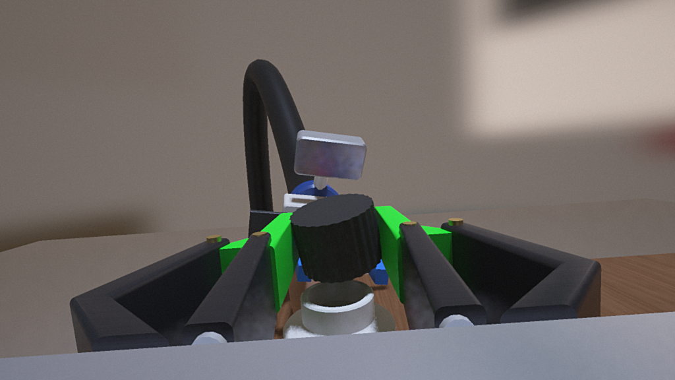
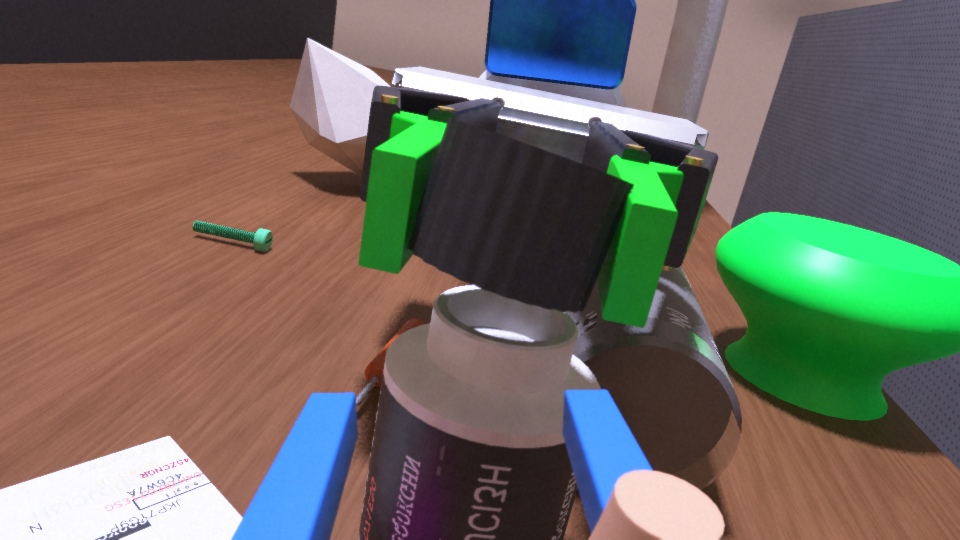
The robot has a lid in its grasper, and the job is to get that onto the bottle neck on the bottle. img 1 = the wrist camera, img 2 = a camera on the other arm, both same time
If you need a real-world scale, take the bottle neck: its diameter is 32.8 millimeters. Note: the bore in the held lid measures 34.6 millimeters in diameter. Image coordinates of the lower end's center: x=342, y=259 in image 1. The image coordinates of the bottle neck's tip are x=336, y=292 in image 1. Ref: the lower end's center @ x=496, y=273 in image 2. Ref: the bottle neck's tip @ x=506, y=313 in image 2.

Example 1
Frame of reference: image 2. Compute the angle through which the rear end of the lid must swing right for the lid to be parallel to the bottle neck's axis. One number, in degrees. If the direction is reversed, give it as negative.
-8.3
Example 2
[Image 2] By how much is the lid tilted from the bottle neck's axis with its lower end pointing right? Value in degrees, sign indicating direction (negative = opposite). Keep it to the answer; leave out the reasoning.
-8.3
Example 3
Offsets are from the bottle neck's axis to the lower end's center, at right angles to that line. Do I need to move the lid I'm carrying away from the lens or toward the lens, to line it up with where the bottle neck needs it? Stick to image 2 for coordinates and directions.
I need to move it away from the lens.
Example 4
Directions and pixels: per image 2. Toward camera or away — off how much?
9.4 mm toward the camera.
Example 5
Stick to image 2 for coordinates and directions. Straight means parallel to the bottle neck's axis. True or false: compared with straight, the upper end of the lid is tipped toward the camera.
False
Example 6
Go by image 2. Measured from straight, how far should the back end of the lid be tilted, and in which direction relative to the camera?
9.4°, toward the camera
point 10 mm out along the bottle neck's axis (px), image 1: x=335, y=271
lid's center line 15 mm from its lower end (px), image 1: x=336, y=230
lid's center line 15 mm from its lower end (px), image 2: x=521, y=204
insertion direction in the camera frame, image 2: [-0.18, 0.93, 0.33]
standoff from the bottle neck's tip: 11.9 mm
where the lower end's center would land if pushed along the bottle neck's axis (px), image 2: x=485, y=326
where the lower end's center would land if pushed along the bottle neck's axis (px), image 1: x=344, y=283
